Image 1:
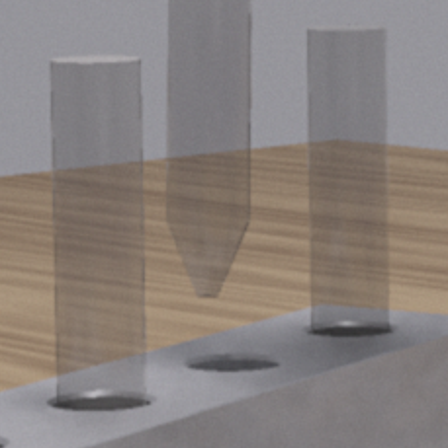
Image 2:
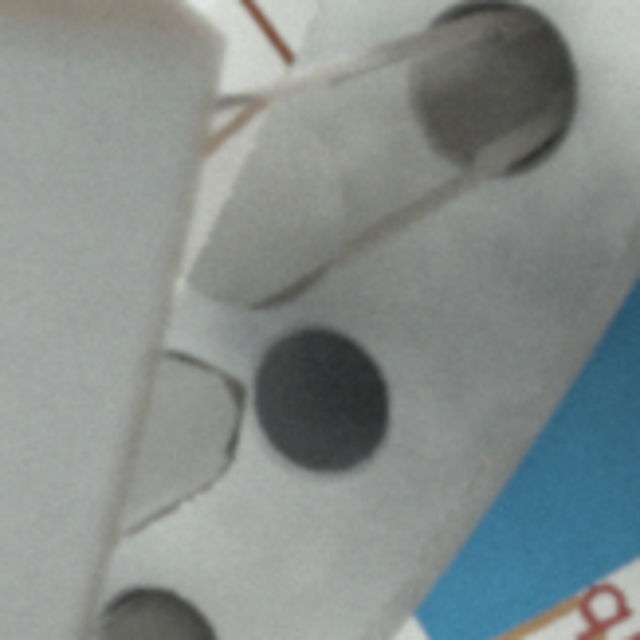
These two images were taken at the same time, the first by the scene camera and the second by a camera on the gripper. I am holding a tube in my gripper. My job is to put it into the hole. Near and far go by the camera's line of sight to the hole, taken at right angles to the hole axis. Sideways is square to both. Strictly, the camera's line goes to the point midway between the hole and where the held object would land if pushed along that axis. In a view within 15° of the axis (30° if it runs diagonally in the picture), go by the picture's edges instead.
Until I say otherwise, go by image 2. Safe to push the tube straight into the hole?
No. Tilt the tube's back end 2° down in the image and 3° away from the camera, pivoting on its leading end. Move the tube 7 mm down in the image and 1 mm toward the camera. Then push it straight in.
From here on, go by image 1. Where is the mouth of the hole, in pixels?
(233, 362)
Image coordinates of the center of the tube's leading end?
(207, 296)
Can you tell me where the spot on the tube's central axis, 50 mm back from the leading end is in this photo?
(209, 39)
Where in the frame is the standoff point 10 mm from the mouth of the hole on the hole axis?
(233, 311)
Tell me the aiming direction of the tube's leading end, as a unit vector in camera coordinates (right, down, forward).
[-0.01, 1.00, 0.01]
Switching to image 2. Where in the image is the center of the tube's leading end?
(230, 393)
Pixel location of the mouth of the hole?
(316, 404)
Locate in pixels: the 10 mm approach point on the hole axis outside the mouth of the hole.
(280, 431)
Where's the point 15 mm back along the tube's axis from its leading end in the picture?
(168, 425)
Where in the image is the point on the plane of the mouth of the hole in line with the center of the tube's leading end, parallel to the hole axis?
(277, 362)
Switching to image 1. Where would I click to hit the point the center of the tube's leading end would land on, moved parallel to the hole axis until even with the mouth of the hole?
(208, 358)
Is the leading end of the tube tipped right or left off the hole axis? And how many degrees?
Left, 1°
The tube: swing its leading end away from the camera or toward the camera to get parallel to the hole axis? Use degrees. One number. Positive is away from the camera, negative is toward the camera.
+4
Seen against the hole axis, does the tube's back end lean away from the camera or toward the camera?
Away
